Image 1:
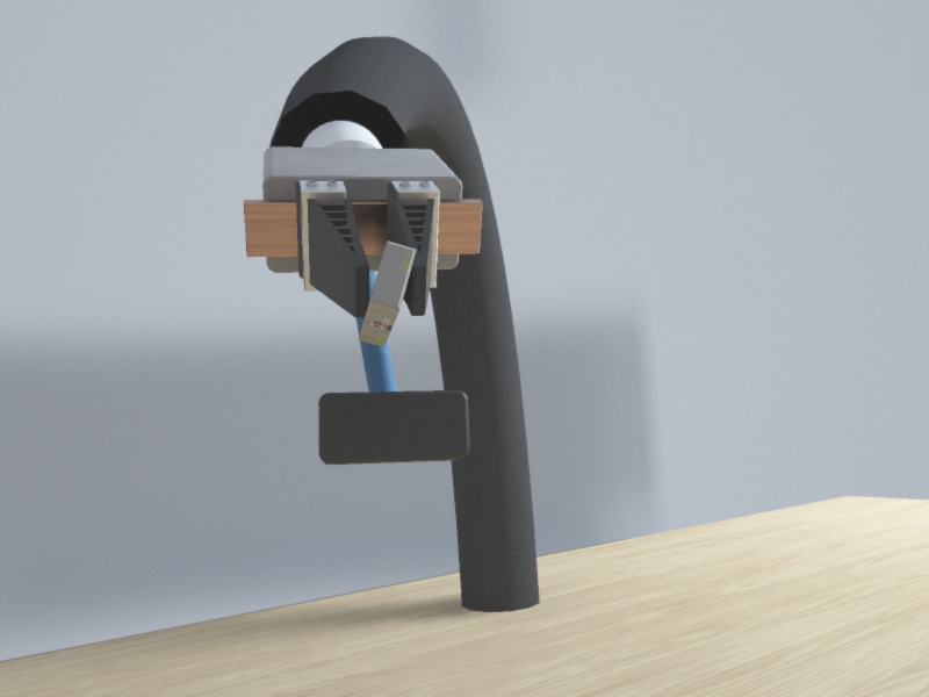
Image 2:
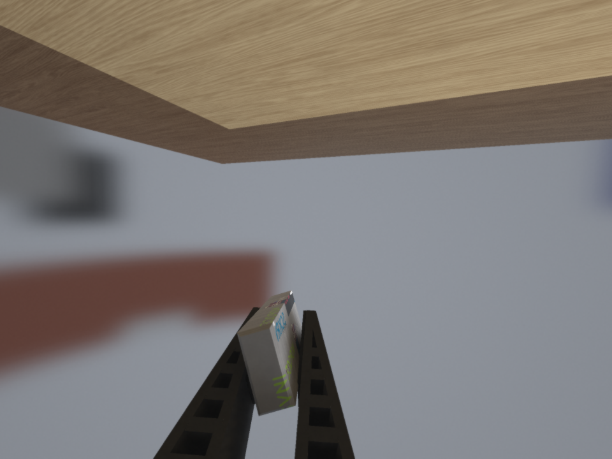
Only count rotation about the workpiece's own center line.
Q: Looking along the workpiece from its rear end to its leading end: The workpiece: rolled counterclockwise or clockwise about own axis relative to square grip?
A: Counterclockwise
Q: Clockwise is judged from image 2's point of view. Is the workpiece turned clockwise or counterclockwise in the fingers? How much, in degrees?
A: 18.9 deg counterclockwise
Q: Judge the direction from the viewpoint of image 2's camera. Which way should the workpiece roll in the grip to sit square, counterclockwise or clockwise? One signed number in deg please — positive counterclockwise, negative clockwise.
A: -18.9
